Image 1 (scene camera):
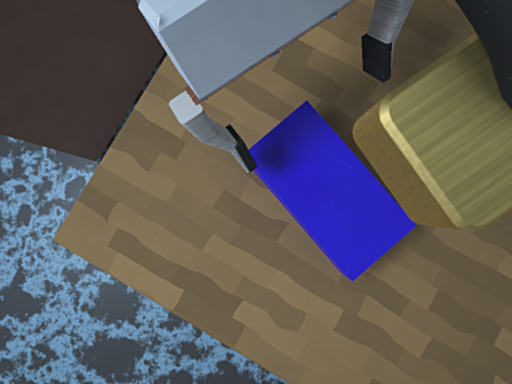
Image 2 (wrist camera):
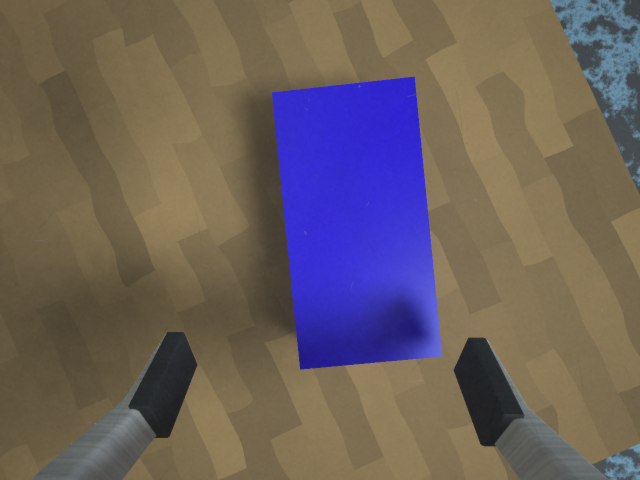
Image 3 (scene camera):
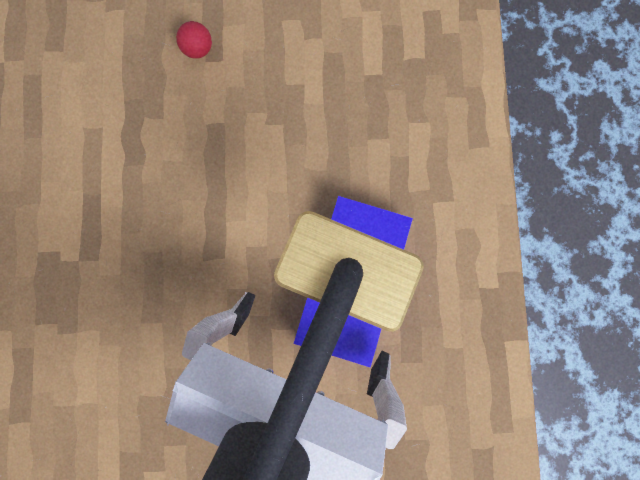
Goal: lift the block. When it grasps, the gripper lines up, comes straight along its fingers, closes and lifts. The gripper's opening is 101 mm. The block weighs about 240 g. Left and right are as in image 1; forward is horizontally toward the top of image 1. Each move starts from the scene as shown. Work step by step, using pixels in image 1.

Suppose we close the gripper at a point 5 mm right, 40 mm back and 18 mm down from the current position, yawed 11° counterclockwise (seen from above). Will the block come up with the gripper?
Open fingertips: [266, 226] and [361, 129]
Their height above the table: 36 mm
Way in: clear.
The fingers overlap it by 3 mm from their tips.
Width at the pads: 63 mm
Once gripped, the pads press on it about 5° from head-on.
Weight: about 240 g
Center of mass: [324, 190]
The pads can hold that.
Answer: Yes.

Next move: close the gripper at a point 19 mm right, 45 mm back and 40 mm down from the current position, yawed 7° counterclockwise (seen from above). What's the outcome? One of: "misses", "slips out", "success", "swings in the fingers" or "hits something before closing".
Open fingertips: [279, 227] and [373, 146]
Their height above the table: 14 mm
Way in: clear.
The fingers overlap it by 30 mm from their tips.
Width at the pads: 63 mm
Once gripped, the pads press on it head-on.
Weight: about 240 g
Center of mass: [324, 190]
The pads can hold that.
Answer: success

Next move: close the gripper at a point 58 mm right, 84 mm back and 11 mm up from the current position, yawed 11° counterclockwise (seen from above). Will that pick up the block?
Open fingertips: [353, 300] and [461, 186]
Their height above the table: 65 mm
Way in: clear.
Between the pads: nothing. They close 45 mm to the side of it.
Answer: No

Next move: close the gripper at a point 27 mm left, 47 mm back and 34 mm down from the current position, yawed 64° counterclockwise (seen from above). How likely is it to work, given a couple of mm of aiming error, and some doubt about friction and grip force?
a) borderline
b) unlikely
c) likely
Open fingertips: [261, 125] and [279, 252]
Their height above the table: 21 mm
Way in: clear.
The fingers overlap it by 20 mm from their tips.
They meet a corner or a slope.
That's too steep for friction to hold.
Answer: b

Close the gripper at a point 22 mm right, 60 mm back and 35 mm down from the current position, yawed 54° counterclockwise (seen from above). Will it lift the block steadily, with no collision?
Open fingertips: [331, 270] and [332, 142]
Their height above the table: 19 mm
Way in: a finger hits the block at [308, 130].
Answer: No

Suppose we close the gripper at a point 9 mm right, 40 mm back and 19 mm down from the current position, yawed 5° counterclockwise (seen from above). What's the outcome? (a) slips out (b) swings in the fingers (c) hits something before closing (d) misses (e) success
Open fingertips: [266, 220] and [371, 135]
Their height above the table: 35 mm
Way in: clear.
The fingers overlap it by 5 mm from their tips.
Width at the pads: 63 mm
Once gripped, the pads press on it head-on.
Weight: about 240 g
Center of mass: [324, 190]
The pads can hold that.
Answer: e
